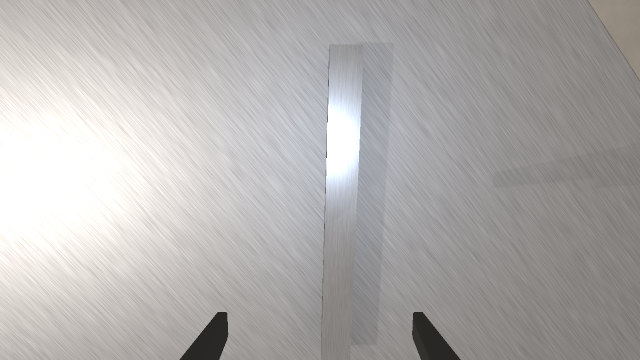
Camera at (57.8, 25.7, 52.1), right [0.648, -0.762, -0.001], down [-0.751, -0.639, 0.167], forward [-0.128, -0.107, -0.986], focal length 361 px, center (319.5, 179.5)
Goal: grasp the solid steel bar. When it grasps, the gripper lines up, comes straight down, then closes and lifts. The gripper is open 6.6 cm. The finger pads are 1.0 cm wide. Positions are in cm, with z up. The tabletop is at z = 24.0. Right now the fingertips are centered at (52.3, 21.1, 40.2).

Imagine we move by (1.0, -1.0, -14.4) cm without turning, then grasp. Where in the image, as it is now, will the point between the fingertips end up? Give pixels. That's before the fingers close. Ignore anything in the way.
(339, 215)

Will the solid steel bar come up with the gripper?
Yes

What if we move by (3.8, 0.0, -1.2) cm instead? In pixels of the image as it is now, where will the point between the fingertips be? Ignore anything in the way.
(385, 235)

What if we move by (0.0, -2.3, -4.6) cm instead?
(356, 299)
